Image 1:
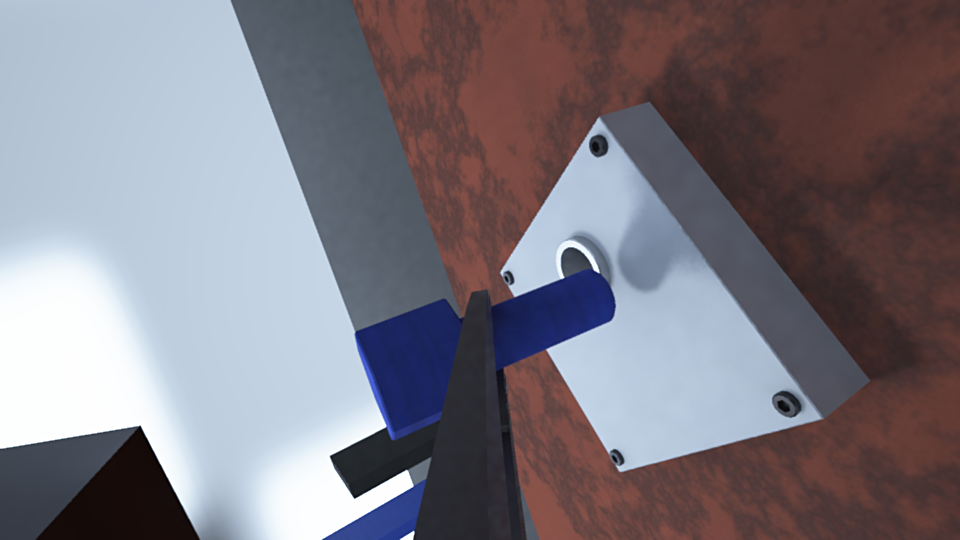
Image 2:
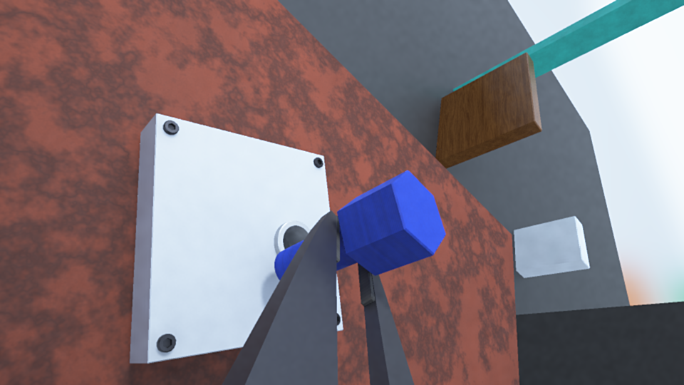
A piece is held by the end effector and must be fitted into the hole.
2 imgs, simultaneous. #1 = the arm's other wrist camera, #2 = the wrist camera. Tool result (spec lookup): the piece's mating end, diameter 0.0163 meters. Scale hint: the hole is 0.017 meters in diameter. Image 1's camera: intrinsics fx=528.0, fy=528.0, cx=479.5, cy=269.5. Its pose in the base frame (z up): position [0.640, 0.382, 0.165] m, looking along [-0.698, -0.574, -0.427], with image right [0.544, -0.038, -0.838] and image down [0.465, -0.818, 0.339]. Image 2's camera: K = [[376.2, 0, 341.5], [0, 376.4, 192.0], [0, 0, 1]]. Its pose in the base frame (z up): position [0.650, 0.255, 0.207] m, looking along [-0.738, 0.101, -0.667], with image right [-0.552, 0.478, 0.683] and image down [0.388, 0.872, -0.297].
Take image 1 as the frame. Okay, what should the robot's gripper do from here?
Tilt the piece's tail end 3 degrees down in the image and 8 degrees closer to the camera, pivoting on its leading end. Shift the piece 0.009 m up in the image and 0.015 m farther from the camera. Then push it straight in.
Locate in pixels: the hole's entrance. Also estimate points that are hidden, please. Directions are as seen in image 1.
[577, 272]
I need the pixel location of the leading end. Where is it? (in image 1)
[600, 294]
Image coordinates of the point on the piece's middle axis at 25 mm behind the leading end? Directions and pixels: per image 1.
[524, 325]
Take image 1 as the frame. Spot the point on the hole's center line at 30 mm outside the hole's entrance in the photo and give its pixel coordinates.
[500, 306]
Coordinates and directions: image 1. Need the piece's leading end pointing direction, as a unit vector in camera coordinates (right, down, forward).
[0.90, -0.33, 0.30]
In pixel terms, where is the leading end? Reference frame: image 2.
[288, 269]
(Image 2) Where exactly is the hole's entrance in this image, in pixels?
[297, 242]
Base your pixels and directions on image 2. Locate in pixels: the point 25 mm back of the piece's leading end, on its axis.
[328, 251]
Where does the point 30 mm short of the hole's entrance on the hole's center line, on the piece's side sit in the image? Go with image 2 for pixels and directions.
[341, 227]
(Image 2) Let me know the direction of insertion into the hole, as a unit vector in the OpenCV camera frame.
[-0.68, 0.30, 0.67]
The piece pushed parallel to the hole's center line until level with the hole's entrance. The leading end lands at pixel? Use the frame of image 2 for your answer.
[278, 271]
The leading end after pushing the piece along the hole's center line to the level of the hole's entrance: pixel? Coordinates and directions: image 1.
[618, 285]
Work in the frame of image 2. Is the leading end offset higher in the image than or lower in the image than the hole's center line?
Lower
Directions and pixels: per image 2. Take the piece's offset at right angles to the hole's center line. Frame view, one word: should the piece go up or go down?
up
